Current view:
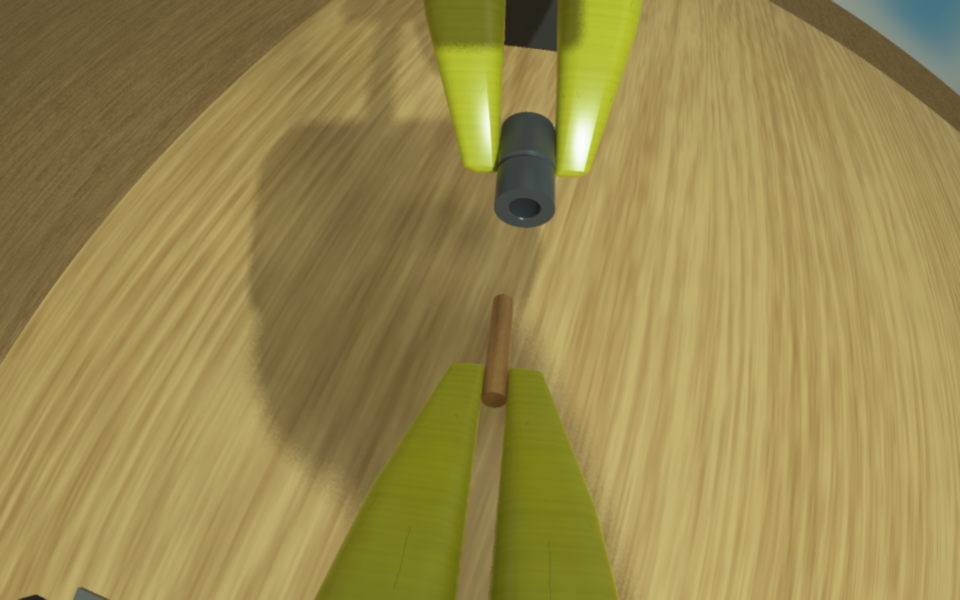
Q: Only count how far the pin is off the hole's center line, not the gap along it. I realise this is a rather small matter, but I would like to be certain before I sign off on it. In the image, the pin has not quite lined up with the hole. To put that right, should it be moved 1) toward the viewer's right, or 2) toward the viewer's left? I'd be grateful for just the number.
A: 1
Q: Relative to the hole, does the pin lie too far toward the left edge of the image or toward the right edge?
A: It lies too far toward the left edge.
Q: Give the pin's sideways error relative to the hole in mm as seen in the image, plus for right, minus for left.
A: -3 mm
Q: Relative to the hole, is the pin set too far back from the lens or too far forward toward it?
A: Too far back from the lens, 34 mm.
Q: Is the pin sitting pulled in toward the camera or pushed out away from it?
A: Pushed out away from the camera, 34 mm.
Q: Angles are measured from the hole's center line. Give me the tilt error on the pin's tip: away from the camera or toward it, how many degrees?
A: Away from the camera, 18.8°
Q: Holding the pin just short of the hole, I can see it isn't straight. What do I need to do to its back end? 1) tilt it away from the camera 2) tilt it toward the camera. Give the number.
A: 1
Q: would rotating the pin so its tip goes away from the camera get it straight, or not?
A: no
